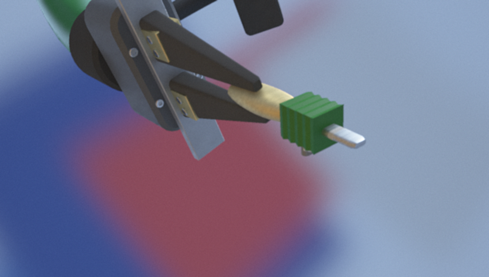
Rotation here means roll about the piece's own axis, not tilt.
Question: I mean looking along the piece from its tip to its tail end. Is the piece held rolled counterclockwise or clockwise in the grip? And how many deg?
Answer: Clockwise, 15 deg

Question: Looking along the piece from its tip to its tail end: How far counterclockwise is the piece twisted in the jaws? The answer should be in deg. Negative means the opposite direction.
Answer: -15

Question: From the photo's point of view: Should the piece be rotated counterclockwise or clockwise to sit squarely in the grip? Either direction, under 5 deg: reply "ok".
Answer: Counterclockwise
